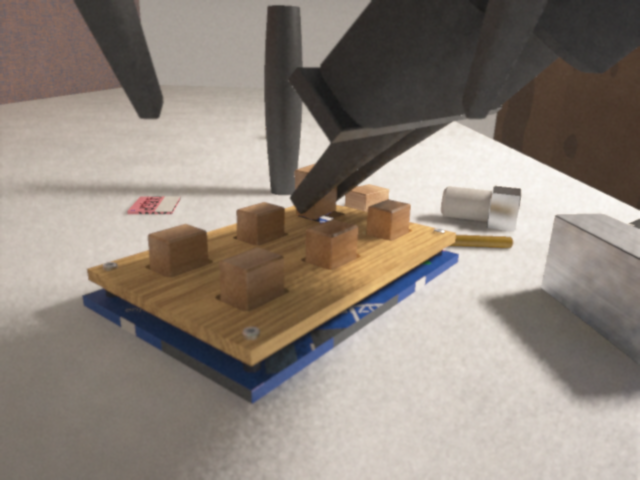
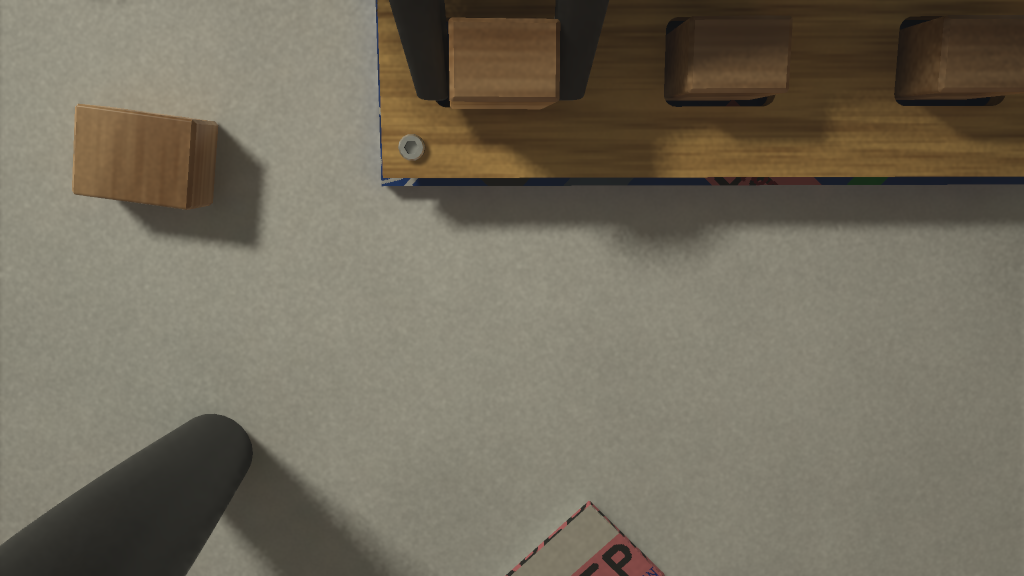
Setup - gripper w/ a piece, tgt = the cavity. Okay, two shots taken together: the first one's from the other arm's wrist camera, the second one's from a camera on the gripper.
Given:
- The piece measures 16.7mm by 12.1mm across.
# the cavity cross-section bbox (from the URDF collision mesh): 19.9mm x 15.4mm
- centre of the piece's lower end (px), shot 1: [316, 213]
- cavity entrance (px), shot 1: [321, 214]
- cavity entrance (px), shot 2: [489, 62]
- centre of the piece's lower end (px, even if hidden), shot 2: [496, 74]
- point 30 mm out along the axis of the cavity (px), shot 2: [483, 40]
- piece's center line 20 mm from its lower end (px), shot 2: [504, 61]
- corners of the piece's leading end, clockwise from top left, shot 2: [452, 42], [540, 42], [539, 105], [453, 105]
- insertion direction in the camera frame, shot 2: [0.00, -0.18, 0.98]
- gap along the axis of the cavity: 1 mm
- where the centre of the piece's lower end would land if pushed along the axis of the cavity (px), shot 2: [496, 74]
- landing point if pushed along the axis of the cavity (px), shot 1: [316, 214]
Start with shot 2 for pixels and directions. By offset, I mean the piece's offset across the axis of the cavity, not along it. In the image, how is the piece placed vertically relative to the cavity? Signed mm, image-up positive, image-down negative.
-2 mm
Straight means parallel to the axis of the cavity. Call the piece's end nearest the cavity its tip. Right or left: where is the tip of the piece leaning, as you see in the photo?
left
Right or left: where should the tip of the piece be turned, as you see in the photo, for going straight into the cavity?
right
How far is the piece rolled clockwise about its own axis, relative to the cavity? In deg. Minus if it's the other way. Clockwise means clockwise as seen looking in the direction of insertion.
0
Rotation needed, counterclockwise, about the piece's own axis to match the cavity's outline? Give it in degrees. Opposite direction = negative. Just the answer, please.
0
